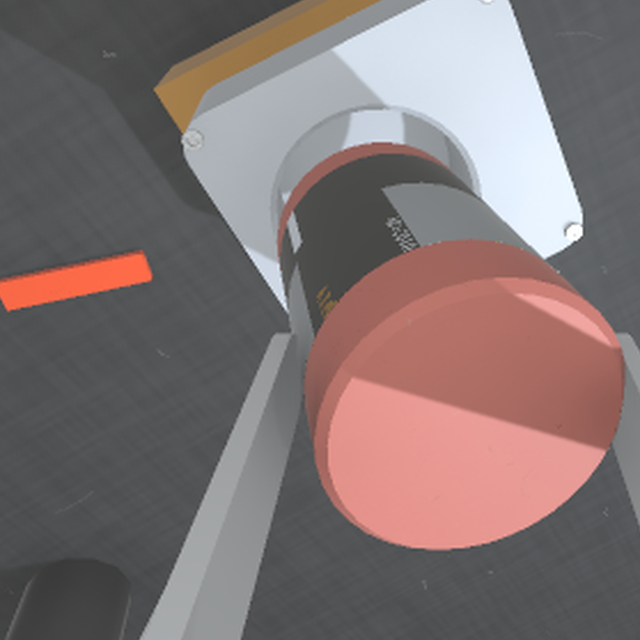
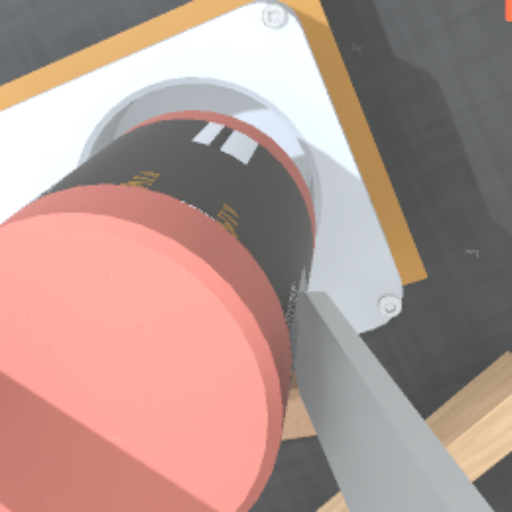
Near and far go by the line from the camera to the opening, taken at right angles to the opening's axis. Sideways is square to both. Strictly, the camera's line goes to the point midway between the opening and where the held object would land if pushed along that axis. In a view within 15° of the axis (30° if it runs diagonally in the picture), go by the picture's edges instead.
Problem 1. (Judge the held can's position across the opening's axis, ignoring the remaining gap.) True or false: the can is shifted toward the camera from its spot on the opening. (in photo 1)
True
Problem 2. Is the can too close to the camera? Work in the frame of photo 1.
Yes.
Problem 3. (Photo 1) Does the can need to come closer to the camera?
No.
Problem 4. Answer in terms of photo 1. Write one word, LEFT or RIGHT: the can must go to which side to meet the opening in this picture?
RIGHT
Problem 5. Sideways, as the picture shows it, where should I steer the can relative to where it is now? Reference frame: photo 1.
Further right
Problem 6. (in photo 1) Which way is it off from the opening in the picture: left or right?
Left
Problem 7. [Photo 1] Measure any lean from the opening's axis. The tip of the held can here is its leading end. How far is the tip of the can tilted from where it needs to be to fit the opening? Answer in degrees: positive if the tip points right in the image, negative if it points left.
-5°
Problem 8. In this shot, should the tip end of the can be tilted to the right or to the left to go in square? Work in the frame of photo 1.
It should be tilted to the right.
